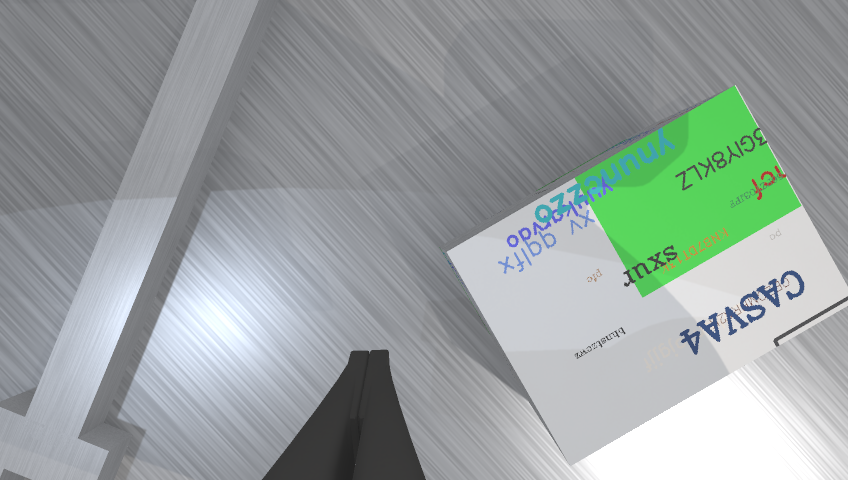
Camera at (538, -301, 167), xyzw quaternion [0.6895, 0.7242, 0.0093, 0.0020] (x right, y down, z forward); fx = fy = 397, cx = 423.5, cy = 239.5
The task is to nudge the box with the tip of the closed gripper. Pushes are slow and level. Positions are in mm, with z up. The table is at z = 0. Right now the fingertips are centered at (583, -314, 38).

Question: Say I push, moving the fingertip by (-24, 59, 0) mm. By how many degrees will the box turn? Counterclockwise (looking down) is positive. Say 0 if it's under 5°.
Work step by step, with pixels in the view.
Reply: The push goes from (371, 370) to (554, 306).
In the view, it goes mostly right.
The center of mass is at (614, 269). Projected to the push's height, it's at (636, 273).
The push's line passes through the center of mass.
Pushing right, through the center of mass, slides it with almost no turn.
Answer: 0

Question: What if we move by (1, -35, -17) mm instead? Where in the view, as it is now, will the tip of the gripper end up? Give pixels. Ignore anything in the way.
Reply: (281, 351)

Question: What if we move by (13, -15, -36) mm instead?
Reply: (345, 370)

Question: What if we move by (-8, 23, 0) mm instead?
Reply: (443, 349)

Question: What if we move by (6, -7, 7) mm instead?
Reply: (343, 396)

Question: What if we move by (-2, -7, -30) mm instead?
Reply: (363, 337)

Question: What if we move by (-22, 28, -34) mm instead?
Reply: (451, 292)
